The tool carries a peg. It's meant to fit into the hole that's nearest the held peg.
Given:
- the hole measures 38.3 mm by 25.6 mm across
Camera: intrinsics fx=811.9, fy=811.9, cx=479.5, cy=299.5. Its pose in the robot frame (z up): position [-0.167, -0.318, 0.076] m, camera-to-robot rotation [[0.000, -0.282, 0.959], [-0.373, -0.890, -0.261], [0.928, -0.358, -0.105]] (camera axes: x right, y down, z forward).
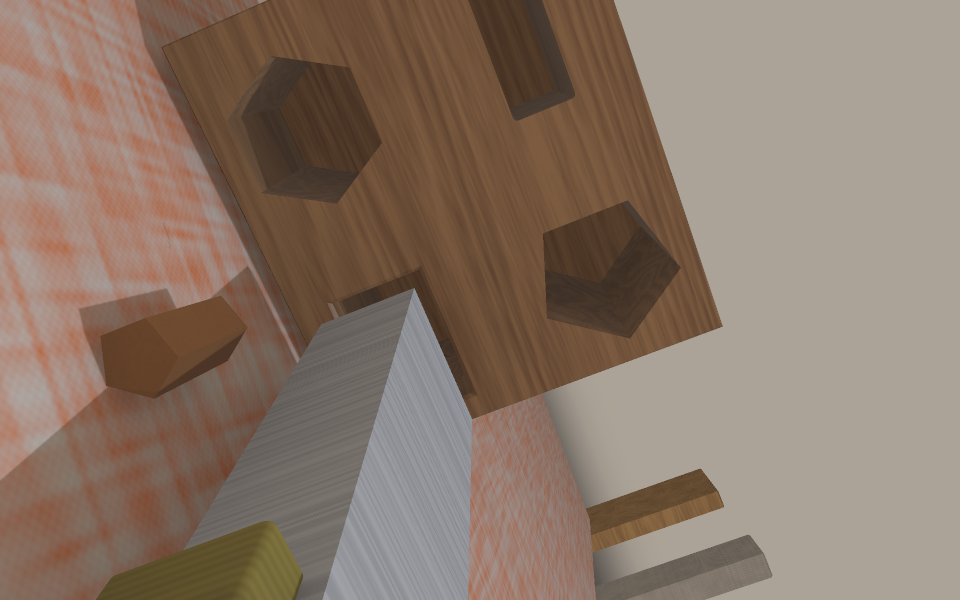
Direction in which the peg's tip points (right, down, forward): [0.00, -0.28, 0.96]
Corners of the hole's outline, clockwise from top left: (331, 304), (419, 270), (472, 393), (389, 425)
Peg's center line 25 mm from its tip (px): (387, 410)
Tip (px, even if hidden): (398, 370)
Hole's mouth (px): (403, 350)

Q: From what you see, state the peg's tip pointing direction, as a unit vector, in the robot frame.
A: [1.00, 0.00, 0.00]
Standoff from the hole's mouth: 15.6 mm

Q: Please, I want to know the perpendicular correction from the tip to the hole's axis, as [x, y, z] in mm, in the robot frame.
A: [0.0, 0.0, -0.1]
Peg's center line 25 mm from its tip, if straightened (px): (387, 411)
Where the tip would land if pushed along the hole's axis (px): (403, 350)

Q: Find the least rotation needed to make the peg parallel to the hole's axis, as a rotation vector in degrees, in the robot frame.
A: [0, 0, 0]
